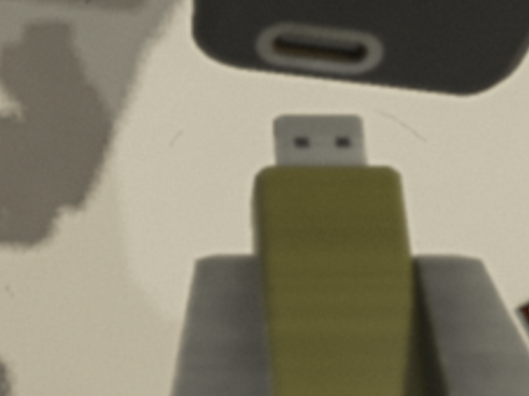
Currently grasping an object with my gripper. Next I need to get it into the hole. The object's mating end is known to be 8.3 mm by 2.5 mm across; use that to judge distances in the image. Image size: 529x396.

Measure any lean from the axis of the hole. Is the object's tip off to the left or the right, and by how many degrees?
The left, 3°
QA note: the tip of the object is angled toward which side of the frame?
Left
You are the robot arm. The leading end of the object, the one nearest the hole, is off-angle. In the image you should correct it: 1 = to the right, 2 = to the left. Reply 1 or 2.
1
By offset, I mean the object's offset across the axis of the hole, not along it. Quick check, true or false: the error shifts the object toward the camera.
False
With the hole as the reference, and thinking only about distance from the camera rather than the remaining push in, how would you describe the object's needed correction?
Closer to the camera
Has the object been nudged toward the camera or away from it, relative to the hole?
Away from it
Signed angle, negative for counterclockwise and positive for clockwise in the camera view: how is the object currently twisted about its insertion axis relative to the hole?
-6°
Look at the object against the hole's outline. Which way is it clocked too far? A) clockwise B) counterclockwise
B
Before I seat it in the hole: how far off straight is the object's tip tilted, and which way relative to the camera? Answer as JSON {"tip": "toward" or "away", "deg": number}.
{"tip": "toward", "deg": 5}
